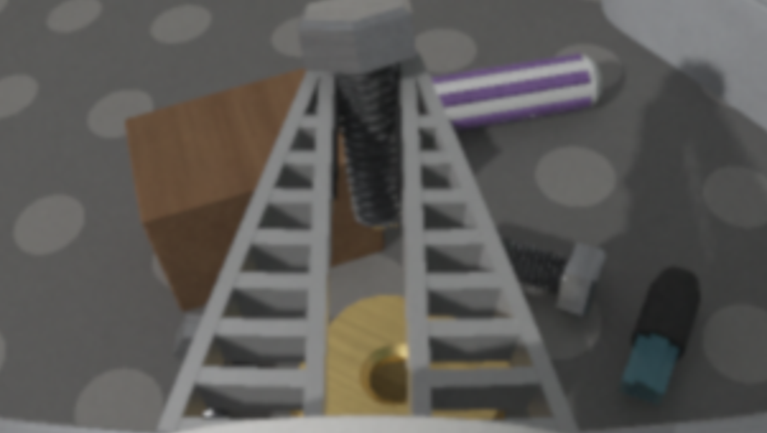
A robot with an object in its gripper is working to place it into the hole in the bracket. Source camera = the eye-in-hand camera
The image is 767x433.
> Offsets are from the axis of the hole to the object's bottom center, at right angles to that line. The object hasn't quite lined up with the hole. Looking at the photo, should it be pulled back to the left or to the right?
It should be pulled back to the left.
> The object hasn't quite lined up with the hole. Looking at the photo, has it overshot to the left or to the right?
It has overshot to the right.
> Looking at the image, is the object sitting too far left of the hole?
No
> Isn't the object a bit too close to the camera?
No
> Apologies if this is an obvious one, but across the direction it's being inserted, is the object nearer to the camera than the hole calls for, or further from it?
further
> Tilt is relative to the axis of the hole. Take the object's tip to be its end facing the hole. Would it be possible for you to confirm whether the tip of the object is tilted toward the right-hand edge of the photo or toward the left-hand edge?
It is tilted toward the right-hand edge.
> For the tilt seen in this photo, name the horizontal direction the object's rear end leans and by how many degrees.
Left, 2°
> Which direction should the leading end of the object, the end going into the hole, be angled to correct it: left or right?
left
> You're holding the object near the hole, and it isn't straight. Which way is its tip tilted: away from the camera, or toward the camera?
toward
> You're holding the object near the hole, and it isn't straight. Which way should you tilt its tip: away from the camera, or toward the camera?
away
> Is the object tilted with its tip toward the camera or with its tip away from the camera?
It's tilted 20° with its tip toward the camera.
